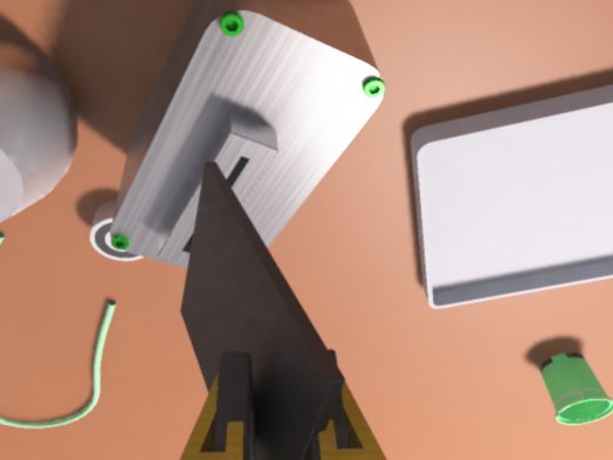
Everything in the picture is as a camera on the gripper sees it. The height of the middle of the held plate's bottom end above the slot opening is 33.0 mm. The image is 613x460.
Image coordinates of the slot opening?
(213, 208)
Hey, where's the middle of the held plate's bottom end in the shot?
(196, 241)
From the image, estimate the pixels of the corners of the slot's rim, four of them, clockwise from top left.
(241, 155), (250, 159), (189, 253), (181, 250)
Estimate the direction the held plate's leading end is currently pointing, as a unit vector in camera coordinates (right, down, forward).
[-0.36, -0.51, 0.78]
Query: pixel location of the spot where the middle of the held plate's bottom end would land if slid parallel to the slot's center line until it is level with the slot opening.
(201, 159)
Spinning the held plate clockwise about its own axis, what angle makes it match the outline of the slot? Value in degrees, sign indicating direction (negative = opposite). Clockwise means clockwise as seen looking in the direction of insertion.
14
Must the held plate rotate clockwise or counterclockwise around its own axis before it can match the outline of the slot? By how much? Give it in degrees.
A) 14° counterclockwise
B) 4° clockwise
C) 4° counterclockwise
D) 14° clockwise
D
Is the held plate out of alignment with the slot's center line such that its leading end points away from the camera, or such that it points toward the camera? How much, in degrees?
Away, 10°
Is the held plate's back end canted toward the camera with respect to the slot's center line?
Yes
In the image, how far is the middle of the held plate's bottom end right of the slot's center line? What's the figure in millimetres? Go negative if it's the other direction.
-4.5
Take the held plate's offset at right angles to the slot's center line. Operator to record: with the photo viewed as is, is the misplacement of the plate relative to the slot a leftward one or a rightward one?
Leftward
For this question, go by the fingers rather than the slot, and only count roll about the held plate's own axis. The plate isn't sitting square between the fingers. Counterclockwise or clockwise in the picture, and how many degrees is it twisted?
Clockwise, 14°
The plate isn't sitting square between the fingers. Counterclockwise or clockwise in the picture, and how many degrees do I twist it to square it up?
Counterclockwise, 14°
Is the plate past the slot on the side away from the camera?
No
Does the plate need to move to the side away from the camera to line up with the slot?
Yes
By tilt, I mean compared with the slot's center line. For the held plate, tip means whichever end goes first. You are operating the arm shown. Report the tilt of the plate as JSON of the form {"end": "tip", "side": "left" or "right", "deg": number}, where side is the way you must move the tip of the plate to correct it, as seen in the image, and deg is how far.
{"end": "tip", "side": "right", "deg": 18}
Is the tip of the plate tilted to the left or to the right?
The tip is tilted to the left.
